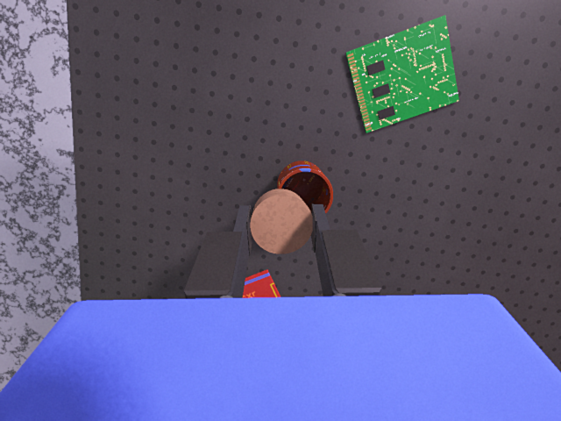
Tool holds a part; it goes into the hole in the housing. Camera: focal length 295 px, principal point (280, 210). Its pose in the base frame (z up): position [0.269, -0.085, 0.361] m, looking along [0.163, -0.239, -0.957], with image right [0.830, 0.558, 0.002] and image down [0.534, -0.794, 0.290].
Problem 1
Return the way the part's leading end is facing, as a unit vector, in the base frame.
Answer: [-0.06, -0.03, -1.00]

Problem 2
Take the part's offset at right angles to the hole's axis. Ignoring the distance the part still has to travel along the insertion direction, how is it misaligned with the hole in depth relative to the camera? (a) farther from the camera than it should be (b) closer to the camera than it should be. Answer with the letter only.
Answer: a

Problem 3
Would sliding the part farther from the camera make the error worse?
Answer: Yes

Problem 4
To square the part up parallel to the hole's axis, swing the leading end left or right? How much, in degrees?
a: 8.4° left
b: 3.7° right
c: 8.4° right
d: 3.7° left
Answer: b

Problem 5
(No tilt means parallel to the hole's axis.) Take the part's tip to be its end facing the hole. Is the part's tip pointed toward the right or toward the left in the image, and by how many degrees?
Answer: Toward the left, 3.7°

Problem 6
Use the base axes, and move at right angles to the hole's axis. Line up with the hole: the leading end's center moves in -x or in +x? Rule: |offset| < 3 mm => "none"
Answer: +x

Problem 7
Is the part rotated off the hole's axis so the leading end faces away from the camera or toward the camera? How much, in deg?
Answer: toward, 1.3°

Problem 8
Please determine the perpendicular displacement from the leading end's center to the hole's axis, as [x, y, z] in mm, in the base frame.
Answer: [9.7, 14.0, 0.0]

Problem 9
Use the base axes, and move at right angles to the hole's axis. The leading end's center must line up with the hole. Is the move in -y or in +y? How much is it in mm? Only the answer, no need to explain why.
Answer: +y, 14.0 mm

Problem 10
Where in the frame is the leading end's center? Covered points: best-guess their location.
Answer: (278, 207)

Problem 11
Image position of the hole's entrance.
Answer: (305, 196)

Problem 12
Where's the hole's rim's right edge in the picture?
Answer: (330, 192)

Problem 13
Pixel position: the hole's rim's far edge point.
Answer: (308, 220)

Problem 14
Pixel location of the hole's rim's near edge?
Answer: (301, 171)

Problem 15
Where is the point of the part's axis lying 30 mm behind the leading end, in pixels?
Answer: (281, 224)

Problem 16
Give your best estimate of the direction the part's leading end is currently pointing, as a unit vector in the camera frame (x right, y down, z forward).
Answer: [-0.07, -0.30, 0.95]

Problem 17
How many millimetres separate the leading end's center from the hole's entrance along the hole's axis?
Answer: Unclear when looking along the axis: about 0 to 4 mm. A side view would settle it.

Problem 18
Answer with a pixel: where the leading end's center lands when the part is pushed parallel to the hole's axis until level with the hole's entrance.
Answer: (278, 206)
